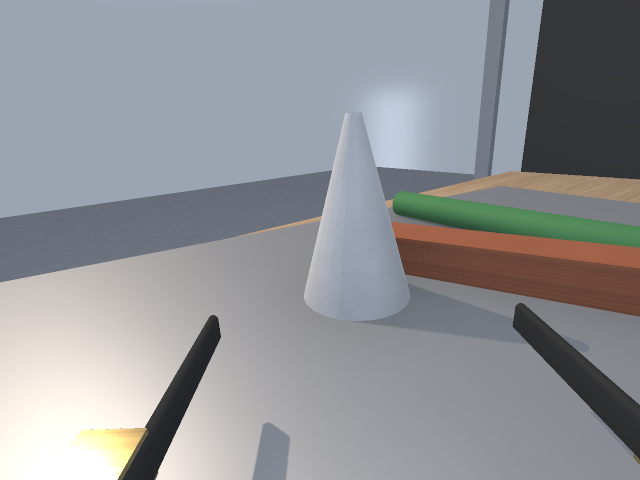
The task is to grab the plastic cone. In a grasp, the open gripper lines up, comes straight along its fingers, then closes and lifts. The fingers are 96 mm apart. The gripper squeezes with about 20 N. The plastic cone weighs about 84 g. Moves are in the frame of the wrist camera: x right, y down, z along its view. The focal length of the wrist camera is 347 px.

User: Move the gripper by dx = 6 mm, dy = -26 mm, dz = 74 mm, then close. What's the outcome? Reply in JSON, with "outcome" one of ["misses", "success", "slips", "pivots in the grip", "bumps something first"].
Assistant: {"outcome": "success"}

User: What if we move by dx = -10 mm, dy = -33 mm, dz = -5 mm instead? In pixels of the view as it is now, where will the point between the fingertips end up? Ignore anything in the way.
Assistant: [335, 220]
